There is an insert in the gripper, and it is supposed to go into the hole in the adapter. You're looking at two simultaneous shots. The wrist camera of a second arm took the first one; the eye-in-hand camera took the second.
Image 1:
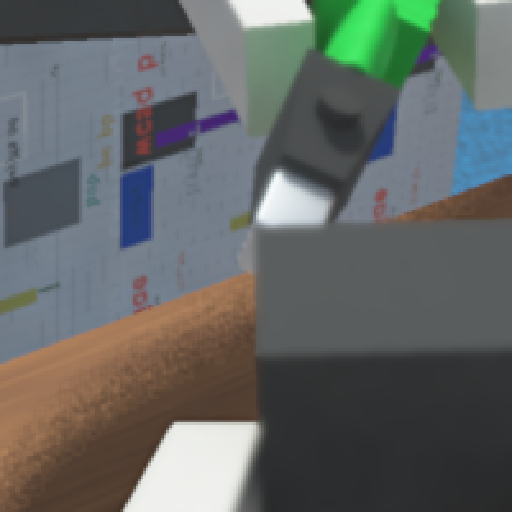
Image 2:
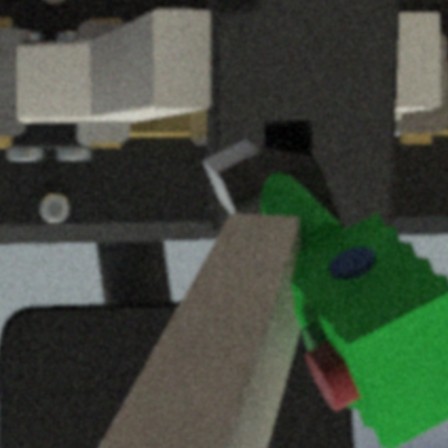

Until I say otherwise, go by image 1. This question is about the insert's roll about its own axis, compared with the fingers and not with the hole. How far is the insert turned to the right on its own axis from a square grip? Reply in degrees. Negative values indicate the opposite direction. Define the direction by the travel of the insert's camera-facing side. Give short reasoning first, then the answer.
Across its leading end, its midline runs from (245, 242) to (304, 269)
Square in the fingers, that would run from (243, 252) to (306, 259)
So it's rolled about 22° to the right
So: 22
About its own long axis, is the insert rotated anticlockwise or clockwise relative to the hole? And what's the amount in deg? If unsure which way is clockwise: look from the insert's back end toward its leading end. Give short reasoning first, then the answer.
Across its leading end, its midline runs from (245, 242) to (304, 269)
Matched to the hole, that would run from (243, 252) to (306, 259)
So it's rolled about 22° anticlockwise
So: Anticlockwise, 22°
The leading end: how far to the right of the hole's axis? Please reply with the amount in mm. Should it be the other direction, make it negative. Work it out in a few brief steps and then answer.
Leading end at (275, 256), hole at (368, 335)
Gap along the axis ≈ 13.0 mm
Pushed straight in, it lands at (277, 355)
Its miss has a component of 91.6 px to the left
Scale that way ≈ 14.23 px/mm
Offset = 91.6 / 14.23 = 6.4 mm
So: -6.4
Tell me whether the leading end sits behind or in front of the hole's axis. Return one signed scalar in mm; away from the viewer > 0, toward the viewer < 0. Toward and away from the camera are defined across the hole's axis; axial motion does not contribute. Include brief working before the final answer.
Image 1: leading end at (275, 256), hole at (368, 335)
Image 2: leading end at (234, 170), hole at (288, 144)
Let g be the gap along the axis, d the offset away from image 1's camera, and s the offset to the right in image 1
s ≈ -6.4 mm
In image 1 it looks 6.5 mm out along the axis: 0.57 g - 0.82 d - 0.03 s = 6.5
In image 2 it looks 1.0 mm out along the axis: 0.31 g - 0.9 d + 0.29 s = 1.0
Solving: g = 12.9 mm, d = 1.3 mm
So: 1.3
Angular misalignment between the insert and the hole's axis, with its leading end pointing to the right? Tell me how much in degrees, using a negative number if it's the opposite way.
-14
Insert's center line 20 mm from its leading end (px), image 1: (328, 126)
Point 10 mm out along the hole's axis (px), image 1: (361, 258)
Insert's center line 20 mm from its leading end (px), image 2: (300, 240)
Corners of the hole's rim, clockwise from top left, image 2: (264, 121), (313, 120), (312, 167), (263, 167)
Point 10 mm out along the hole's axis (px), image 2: (296, 174)
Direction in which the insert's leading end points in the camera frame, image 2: [-0.38, -0.27, 0.88]
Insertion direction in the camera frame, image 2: [-0.16, -0.27, 0.95]
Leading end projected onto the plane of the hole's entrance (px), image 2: (226, 131)
